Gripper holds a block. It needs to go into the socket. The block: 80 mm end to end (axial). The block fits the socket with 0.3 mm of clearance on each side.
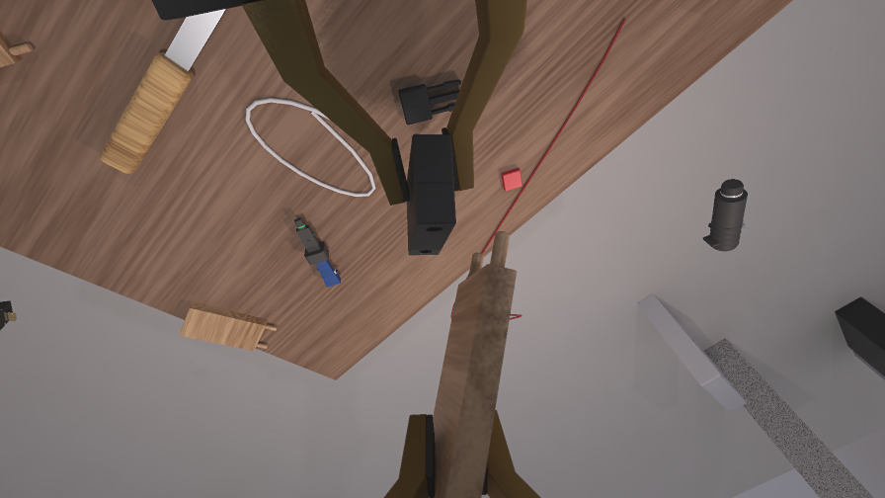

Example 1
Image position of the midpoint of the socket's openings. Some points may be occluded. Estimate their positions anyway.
(429, 241)
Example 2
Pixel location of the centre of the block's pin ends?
(489, 244)
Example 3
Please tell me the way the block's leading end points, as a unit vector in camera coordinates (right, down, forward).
[0.20, -0.95, 0.25]
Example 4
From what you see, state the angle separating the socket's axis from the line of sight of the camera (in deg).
75.8 degrees
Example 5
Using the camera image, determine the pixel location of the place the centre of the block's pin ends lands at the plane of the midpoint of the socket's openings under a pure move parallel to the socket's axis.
(488, 237)
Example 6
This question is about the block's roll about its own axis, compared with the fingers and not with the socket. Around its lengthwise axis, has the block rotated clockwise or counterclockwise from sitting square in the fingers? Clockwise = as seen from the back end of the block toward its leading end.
Clockwise
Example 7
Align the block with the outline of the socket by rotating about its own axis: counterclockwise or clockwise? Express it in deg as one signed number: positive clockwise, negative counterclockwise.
-1.4
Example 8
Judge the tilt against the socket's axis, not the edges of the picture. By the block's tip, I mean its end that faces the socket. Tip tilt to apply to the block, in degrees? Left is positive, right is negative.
+14.1°
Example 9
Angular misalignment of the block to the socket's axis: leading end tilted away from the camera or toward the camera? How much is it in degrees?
Away, 2.3 degrees
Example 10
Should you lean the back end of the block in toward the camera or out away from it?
away
